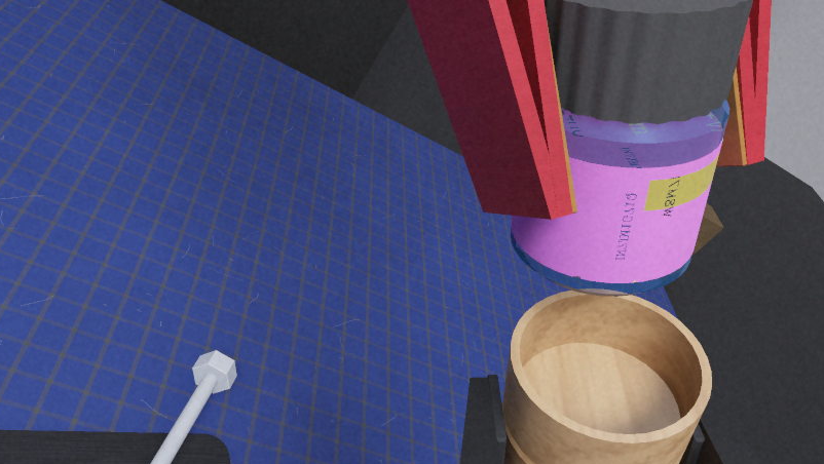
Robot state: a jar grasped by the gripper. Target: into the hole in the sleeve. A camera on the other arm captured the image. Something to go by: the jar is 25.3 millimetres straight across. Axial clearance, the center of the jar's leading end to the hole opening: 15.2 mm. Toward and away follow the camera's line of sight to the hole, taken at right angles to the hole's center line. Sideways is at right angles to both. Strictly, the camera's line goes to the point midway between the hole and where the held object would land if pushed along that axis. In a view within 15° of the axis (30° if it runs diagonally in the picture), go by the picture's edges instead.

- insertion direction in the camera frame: [0.00, 0.74, 0.67]
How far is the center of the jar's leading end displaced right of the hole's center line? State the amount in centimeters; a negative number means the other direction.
-0.56
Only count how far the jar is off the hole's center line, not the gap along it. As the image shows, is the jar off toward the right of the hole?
No
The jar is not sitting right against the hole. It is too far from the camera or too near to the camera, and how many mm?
Too far from the camera, by 5.9 mm.
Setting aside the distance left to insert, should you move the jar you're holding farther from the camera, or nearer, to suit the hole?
Nearer
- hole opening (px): (609, 357)
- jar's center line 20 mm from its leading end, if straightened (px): (624, 132)
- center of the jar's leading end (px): (597, 250)
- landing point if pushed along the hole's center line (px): (580, 321)
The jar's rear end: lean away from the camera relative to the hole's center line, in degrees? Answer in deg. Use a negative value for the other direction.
5.6
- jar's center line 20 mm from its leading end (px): (618, 123)
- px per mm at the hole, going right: 6.9
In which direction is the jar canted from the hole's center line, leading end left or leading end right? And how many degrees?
3.3 degrees right
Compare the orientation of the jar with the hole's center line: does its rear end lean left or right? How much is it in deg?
3.3 degrees left
